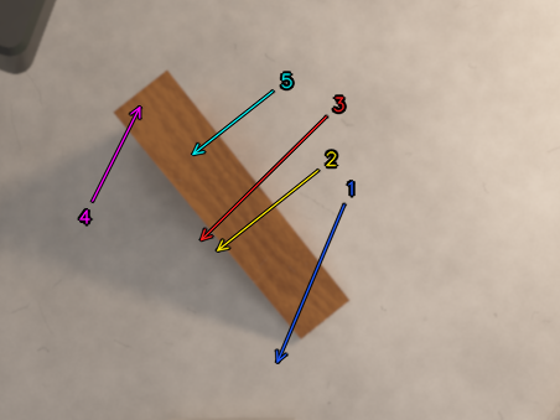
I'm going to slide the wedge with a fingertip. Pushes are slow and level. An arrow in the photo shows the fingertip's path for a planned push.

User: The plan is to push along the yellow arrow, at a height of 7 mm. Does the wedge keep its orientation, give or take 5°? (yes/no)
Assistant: no
